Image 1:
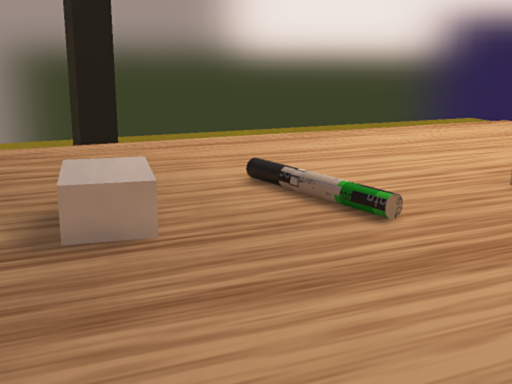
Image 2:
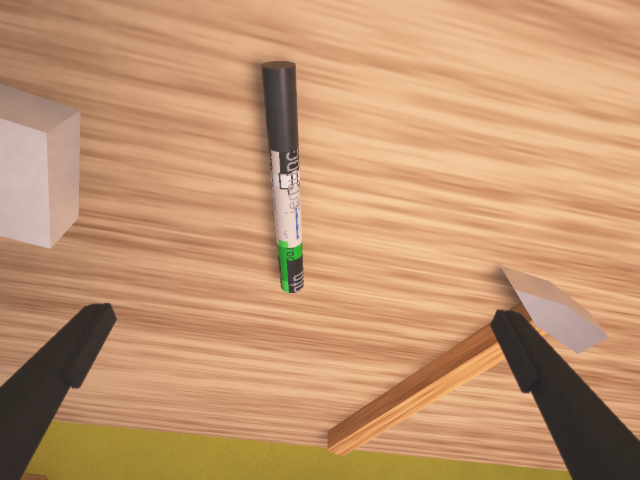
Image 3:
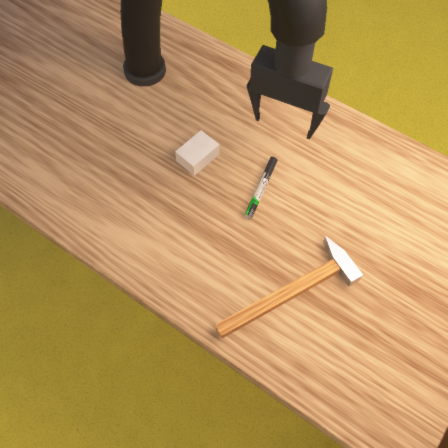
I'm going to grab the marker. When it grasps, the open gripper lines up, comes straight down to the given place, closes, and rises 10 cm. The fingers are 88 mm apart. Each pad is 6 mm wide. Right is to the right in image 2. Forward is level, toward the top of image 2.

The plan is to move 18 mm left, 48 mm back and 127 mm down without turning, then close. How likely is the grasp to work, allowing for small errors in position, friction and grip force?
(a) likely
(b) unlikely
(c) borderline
c
